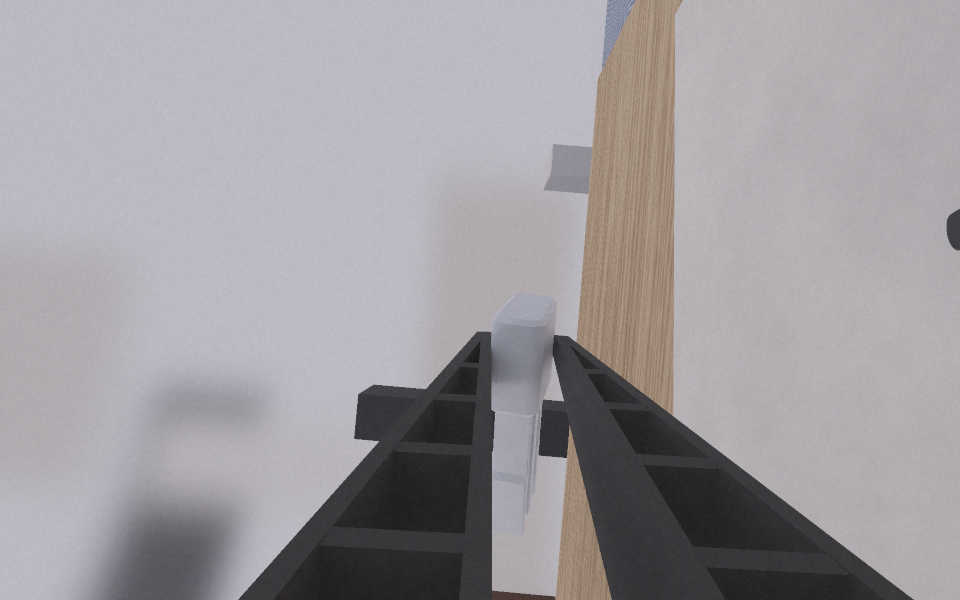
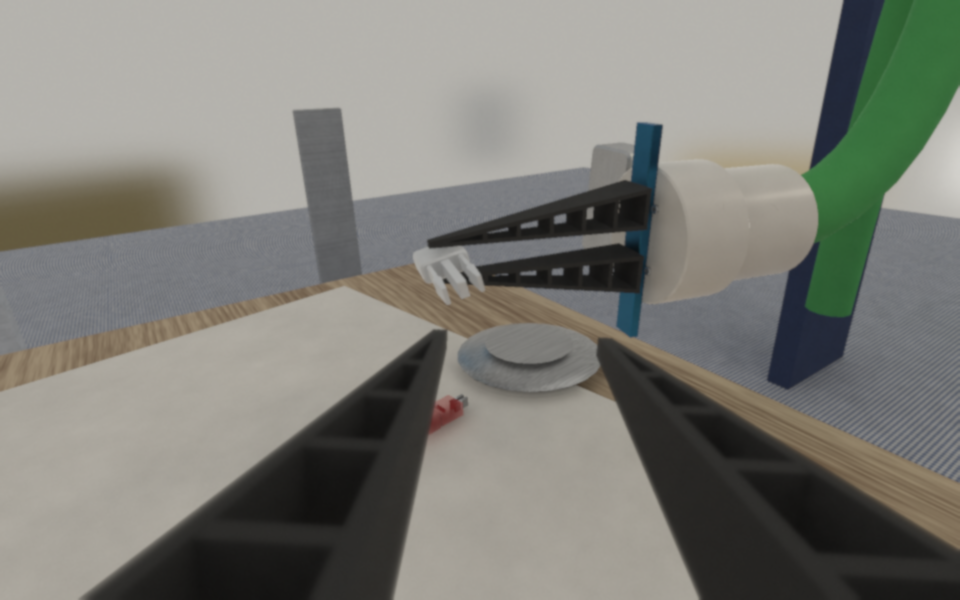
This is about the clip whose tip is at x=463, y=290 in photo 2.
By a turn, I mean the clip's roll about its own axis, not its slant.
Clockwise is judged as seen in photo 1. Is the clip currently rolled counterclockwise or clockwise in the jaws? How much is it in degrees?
13.7° clockwise

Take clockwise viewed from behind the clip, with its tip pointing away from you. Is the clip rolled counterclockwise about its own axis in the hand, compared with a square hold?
No

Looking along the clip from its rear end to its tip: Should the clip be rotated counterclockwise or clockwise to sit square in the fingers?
Counterclockwise
